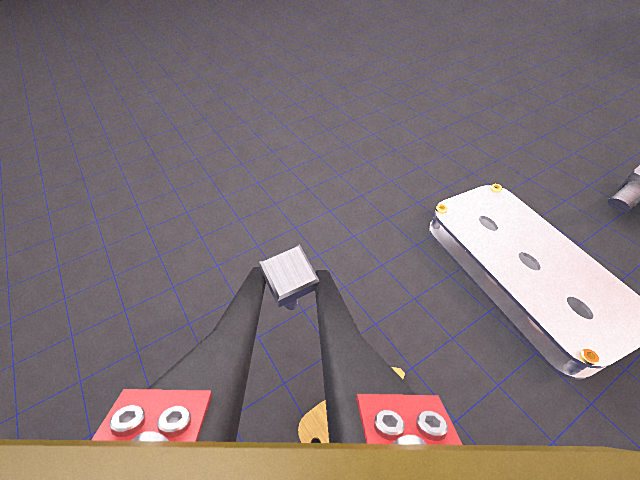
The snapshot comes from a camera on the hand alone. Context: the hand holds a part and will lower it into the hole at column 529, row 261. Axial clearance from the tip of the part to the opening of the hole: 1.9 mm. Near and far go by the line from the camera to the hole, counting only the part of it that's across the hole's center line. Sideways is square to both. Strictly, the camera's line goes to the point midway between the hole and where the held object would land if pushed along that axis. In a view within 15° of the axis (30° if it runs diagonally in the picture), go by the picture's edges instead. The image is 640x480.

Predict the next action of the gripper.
Swing the part's top 12° left and 11° farther from the camera, pivoting on its tip. Twist it 3° clockwise, as seen from its top. Move the part 95.1 mm right and 66.9 mm farther from the camera. Then guide it straight in.
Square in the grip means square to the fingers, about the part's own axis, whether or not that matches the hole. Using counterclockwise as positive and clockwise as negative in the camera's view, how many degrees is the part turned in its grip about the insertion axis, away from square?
+28°
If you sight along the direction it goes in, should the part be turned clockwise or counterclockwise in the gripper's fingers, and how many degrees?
Clockwise, 28 degrees
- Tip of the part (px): [288, 298]
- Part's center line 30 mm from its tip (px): [289, 275]
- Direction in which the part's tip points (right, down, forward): [-0.07, 0.42, 0.90]
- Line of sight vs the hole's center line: 46°
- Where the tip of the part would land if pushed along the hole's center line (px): [288, 300]
